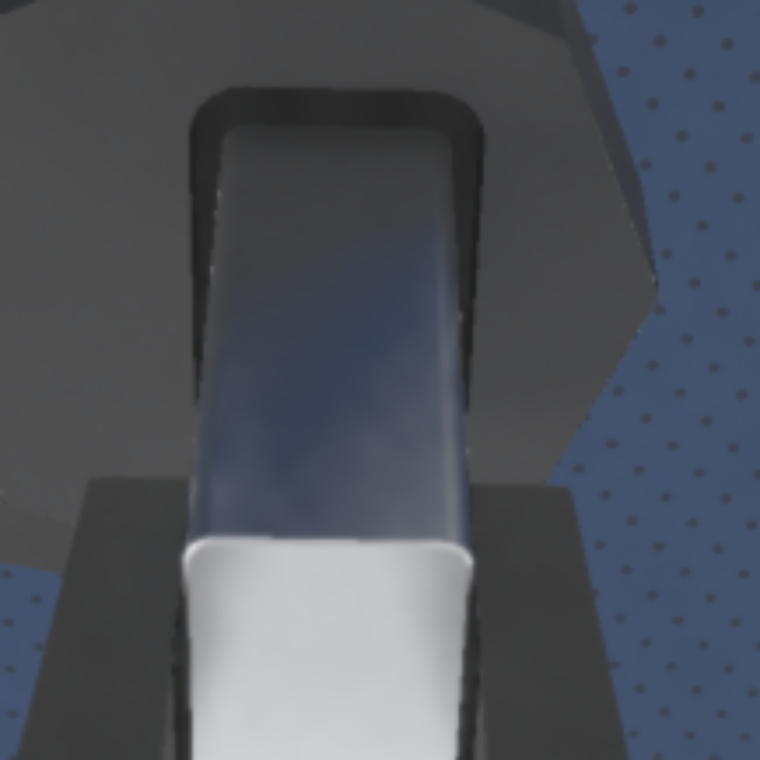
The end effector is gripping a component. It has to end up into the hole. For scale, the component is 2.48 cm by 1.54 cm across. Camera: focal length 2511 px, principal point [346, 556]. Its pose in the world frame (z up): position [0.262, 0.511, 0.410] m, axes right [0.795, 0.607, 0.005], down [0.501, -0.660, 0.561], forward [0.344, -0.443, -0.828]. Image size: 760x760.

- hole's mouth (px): [334, 276]
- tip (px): [334, 282]
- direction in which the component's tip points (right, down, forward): [0.01, -0.62, 0.78]
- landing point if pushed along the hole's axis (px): [334, 276]
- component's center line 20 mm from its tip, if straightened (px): [330, 451]

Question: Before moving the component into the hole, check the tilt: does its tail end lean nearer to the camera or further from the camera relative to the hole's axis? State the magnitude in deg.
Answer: 0°

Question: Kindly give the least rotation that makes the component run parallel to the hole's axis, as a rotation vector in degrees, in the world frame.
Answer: [0, 0, 0]

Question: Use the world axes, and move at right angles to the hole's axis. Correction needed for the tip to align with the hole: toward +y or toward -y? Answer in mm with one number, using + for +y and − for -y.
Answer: 0

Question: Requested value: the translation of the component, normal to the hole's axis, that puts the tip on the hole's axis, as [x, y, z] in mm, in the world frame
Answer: [0.0, 0.0, 0.0]

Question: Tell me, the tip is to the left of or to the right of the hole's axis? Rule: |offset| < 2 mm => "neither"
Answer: neither

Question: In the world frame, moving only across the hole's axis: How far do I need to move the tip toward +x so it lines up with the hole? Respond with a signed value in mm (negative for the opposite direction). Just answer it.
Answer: 0
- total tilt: 0°
